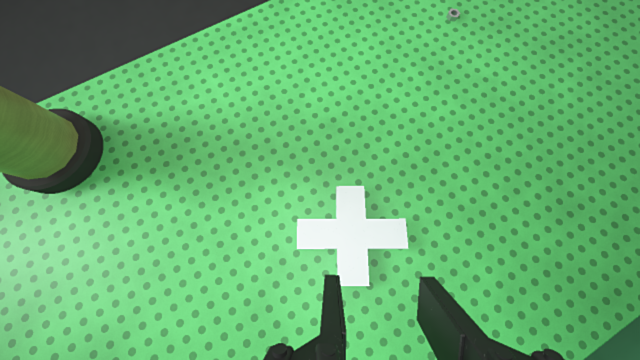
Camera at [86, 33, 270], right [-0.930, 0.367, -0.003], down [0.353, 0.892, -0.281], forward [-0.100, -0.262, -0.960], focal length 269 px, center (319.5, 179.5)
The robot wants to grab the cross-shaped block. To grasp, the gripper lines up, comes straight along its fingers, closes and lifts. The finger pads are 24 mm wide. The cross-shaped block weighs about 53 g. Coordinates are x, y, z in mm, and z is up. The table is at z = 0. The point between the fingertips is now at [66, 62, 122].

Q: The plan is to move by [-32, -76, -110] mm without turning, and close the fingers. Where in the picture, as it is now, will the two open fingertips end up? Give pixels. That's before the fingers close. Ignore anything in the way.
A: [331, 190] and [372, 191]

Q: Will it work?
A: Yes
